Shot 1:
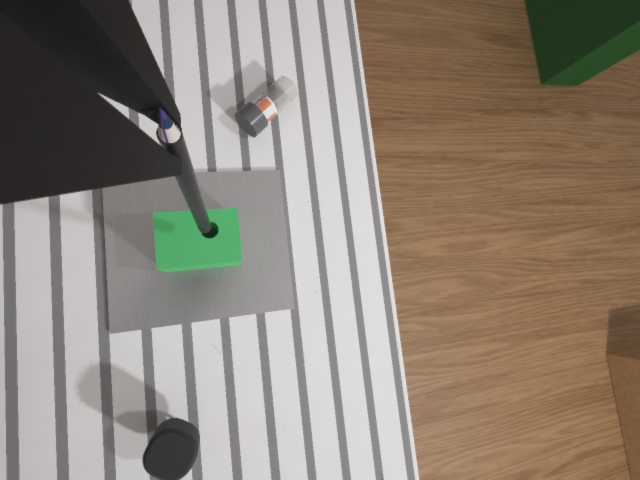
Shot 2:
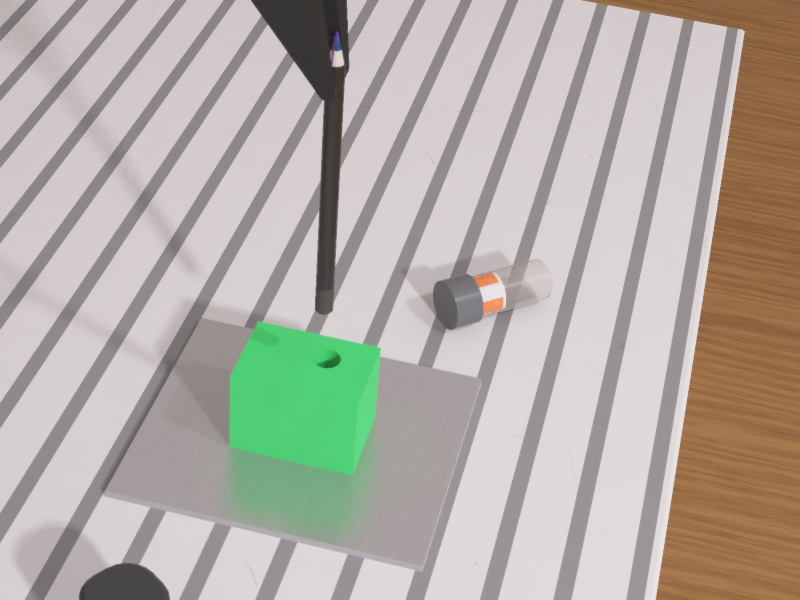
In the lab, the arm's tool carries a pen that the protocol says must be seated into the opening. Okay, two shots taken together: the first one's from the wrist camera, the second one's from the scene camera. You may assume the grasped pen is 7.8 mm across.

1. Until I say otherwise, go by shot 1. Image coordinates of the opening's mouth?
(209, 229)
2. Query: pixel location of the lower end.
(204, 227)
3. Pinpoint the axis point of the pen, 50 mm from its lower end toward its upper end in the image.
(194, 200)
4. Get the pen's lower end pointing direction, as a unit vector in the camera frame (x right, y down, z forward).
[-0.21, 0.23, 0.95]
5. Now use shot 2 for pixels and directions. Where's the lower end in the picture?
(323, 311)
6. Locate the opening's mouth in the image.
(326, 358)
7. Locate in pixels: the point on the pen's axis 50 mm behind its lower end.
(328, 208)
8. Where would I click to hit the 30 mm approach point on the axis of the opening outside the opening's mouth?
(329, 305)
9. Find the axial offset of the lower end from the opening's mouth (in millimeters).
28.9 mm
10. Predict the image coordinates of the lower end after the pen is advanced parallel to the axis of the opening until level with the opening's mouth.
(321, 362)
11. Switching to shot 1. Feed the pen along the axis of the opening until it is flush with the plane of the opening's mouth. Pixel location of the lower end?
(207, 234)
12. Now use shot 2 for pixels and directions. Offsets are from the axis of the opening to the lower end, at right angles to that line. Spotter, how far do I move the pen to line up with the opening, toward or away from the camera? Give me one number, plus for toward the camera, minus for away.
-2.6 mm
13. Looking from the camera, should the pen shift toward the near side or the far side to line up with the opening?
Far side
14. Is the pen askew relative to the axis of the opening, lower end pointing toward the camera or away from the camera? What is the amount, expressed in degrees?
Toward, 6°
